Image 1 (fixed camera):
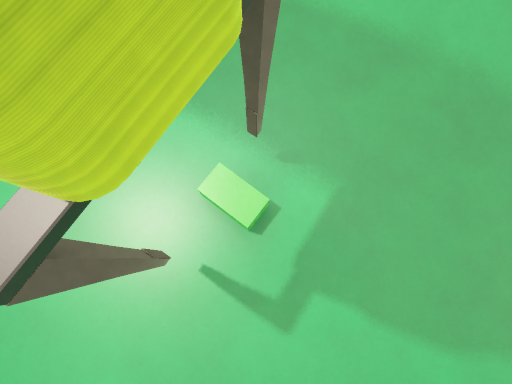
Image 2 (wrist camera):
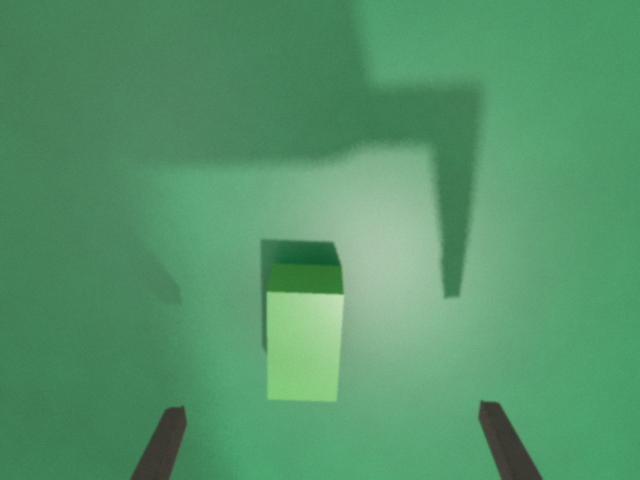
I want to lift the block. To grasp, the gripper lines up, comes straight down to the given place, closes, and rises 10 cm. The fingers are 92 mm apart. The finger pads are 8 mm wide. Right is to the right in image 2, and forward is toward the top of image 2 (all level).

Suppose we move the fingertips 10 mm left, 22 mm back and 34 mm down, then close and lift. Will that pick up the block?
No.
